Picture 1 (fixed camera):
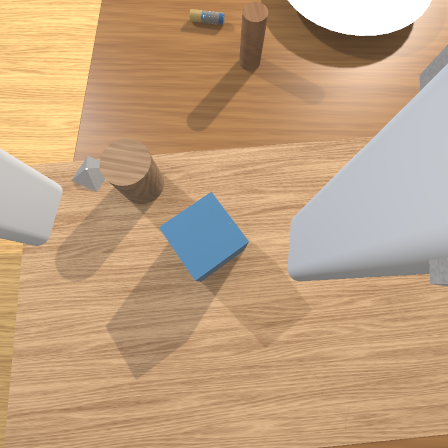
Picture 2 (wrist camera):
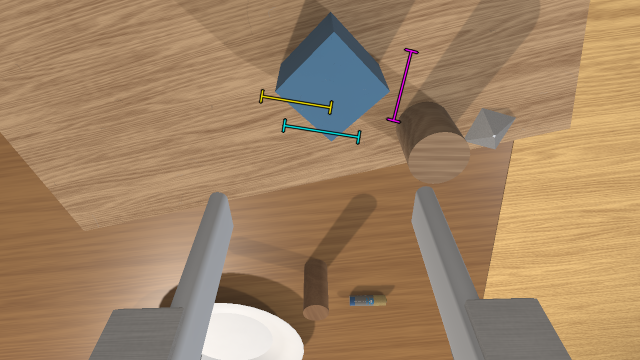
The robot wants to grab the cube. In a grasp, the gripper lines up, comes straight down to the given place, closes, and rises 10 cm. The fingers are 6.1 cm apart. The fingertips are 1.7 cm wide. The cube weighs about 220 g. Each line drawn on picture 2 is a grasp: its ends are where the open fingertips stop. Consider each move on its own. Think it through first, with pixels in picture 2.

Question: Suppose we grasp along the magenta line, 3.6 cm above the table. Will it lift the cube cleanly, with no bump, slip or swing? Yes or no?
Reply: Open fingertips: (393, 120) and (411, 51)
Way in: clear.
Between the pads: nothing. They close 0.7 cm to the side of it.
Answer: No

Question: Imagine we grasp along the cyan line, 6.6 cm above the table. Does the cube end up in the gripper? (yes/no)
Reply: Open fingertips: (284, 125) and (358, 137)
Way in: clear.
Between the pads: nothing. They close 0.4 cm short of it.
Answer: no
